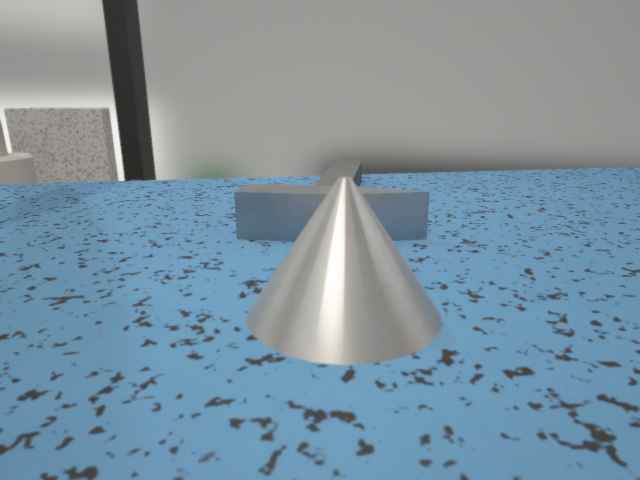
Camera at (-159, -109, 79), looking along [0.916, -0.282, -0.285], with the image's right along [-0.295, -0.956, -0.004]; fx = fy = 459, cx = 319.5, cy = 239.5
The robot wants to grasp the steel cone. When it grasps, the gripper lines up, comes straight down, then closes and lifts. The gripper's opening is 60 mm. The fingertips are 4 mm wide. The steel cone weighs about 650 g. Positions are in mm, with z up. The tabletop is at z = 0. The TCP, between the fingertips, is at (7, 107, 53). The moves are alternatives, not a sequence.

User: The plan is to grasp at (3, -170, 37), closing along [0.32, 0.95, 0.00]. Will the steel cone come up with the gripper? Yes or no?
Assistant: No

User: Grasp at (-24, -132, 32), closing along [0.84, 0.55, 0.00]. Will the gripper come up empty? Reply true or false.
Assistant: true
